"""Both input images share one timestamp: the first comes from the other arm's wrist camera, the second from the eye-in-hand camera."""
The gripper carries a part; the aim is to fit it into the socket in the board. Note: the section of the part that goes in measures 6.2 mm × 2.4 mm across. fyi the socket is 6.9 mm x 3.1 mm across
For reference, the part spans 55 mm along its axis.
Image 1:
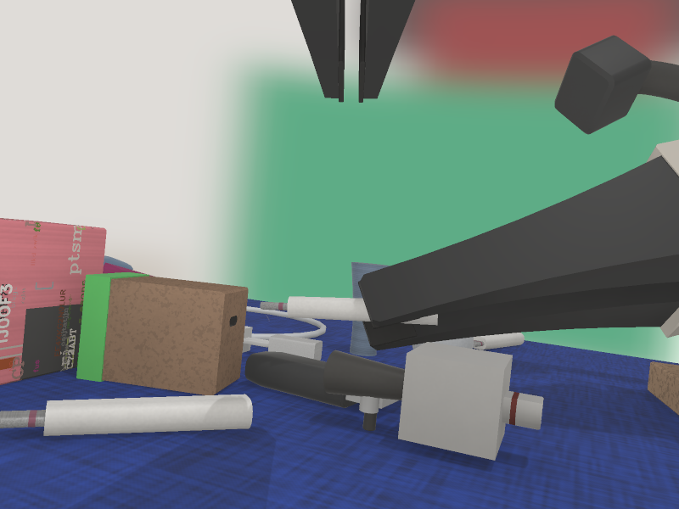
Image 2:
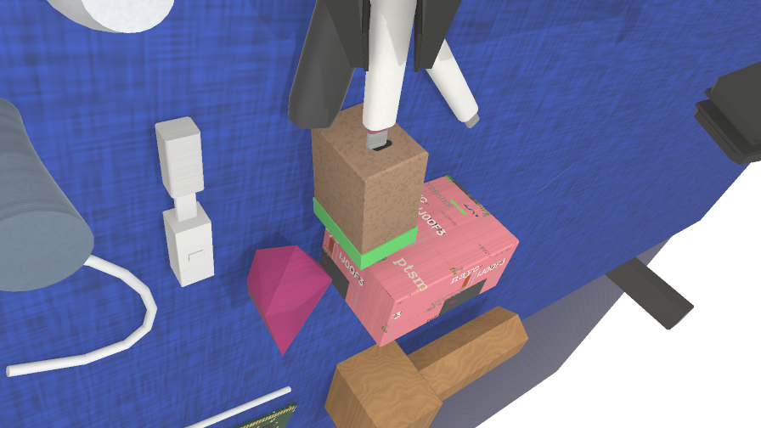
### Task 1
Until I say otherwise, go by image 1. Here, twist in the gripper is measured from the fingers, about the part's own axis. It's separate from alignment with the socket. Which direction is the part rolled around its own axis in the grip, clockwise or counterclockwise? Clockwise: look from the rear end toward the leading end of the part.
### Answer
Counterclockwise
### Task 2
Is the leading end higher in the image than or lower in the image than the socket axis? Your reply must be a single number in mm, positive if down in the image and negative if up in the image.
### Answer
-6
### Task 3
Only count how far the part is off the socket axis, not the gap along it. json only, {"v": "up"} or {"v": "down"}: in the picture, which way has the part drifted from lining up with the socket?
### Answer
{"v": "up"}
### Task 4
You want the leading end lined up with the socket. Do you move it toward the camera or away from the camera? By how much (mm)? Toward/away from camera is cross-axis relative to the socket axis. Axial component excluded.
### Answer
Toward, 5 mm
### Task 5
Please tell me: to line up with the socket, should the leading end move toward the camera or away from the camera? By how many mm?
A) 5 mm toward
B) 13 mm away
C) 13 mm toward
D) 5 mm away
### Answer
A
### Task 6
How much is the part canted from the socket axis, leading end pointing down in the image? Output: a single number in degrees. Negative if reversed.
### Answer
4
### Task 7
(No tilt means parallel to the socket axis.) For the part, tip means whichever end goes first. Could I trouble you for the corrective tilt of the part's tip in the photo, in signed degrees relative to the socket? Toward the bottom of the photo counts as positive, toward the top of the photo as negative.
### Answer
-4°
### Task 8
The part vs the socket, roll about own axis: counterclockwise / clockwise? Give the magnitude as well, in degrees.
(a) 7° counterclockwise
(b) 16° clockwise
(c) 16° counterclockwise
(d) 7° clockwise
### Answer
d
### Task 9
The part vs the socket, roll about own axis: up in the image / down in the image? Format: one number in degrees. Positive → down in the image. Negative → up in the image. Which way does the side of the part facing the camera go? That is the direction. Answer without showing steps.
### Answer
-7
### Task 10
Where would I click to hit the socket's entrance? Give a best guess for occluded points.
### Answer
(233, 321)
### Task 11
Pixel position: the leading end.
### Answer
(262, 305)
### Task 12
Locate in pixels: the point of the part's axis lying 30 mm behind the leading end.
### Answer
(356, 309)
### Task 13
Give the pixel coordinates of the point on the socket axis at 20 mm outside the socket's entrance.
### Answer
(295, 328)
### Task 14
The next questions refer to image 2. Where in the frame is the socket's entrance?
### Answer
(382, 145)
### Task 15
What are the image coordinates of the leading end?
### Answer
(376, 144)
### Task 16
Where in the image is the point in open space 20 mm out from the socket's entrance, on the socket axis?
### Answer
(386, 91)
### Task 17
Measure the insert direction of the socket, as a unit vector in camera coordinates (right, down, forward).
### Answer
[-0.06, 0.65, 0.76]
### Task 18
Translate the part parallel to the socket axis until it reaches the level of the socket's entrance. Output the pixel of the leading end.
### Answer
(374, 162)
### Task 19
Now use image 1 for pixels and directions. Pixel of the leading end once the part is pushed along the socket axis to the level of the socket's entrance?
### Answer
(241, 303)
